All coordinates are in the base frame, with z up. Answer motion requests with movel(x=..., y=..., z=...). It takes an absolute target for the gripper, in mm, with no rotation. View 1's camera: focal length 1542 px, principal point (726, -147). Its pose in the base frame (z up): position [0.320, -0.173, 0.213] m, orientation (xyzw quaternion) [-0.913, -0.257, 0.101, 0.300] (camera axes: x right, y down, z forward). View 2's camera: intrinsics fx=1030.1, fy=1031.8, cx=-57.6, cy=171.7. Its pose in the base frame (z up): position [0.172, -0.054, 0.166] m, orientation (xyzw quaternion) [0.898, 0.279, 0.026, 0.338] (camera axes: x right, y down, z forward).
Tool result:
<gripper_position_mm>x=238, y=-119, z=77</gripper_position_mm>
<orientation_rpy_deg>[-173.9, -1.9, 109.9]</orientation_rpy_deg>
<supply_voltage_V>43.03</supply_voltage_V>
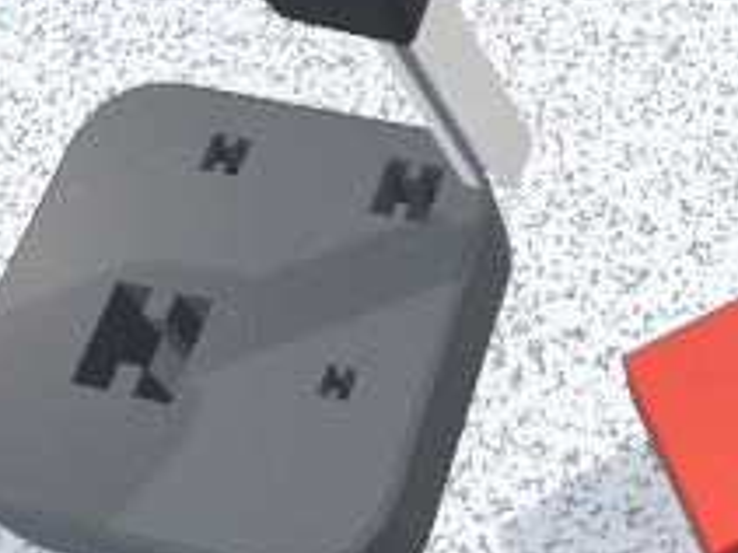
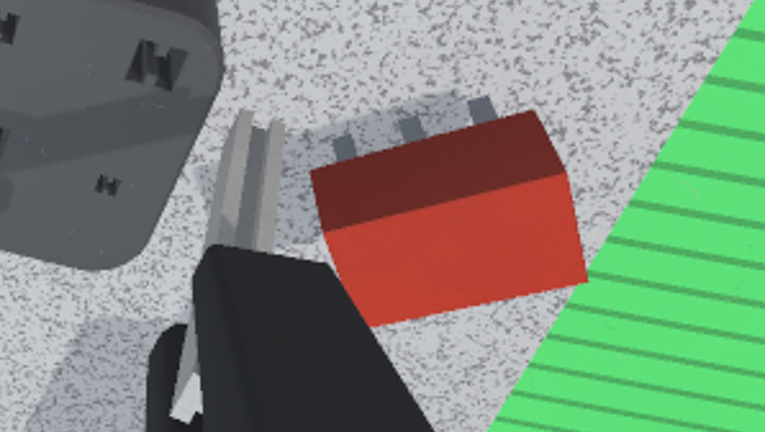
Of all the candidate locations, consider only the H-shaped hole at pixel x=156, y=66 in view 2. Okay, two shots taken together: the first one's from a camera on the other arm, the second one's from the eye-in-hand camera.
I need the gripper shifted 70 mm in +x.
movel(x=308, y=-119, z=77)
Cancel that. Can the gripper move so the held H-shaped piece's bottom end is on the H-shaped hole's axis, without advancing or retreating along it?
movel(x=224, y=-125, z=77)
